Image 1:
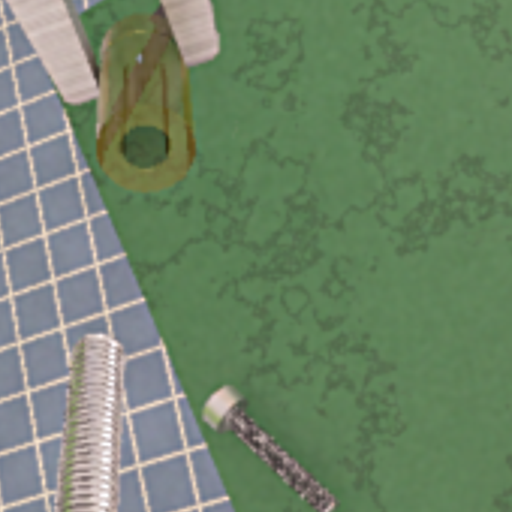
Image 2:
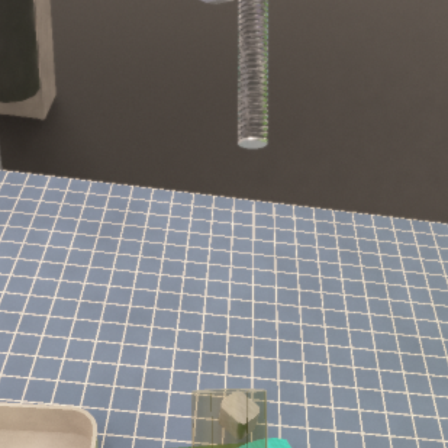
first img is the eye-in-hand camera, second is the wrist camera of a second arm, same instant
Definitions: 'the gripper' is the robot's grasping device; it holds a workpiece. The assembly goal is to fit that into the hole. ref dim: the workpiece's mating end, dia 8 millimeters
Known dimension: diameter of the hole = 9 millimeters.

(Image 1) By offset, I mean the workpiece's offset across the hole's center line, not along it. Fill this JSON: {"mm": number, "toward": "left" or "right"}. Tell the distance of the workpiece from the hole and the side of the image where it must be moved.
{"mm": 7, "toward": "right"}
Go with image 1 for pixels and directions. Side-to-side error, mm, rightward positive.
-7 mm
